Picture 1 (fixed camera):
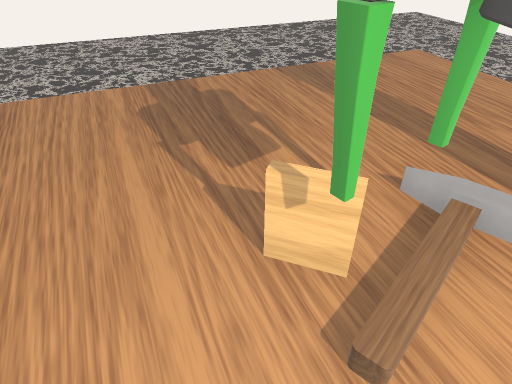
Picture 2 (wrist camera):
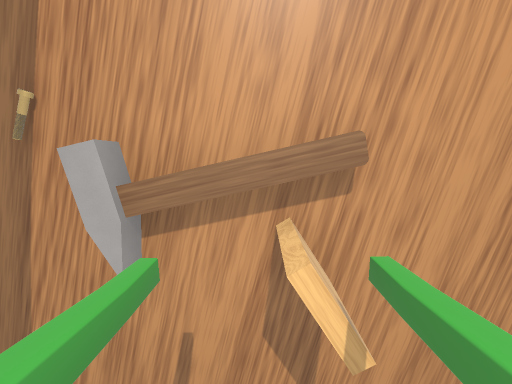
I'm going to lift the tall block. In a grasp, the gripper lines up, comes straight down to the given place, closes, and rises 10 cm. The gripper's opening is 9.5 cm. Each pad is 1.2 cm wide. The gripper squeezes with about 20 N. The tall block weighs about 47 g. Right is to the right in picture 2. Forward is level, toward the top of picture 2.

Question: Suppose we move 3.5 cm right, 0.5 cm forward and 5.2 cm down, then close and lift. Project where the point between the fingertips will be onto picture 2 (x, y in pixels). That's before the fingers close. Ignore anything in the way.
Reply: (314, 224)

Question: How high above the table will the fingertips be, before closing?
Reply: 4.1 cm

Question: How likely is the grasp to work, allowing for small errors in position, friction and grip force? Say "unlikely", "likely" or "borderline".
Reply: unlikely

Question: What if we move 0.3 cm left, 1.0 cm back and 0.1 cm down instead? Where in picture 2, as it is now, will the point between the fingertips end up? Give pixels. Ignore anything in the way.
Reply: (255, 288)

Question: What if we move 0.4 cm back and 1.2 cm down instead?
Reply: (262, 263)

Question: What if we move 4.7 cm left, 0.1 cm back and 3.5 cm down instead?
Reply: (185, 241)

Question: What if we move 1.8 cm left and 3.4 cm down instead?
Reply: (233, 240)

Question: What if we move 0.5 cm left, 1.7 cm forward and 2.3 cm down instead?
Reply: (252, 219)

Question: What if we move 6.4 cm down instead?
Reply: (262, 225)

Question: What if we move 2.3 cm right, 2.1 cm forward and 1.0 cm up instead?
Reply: (321, 232)

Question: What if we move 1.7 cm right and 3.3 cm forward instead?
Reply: (303, 197)
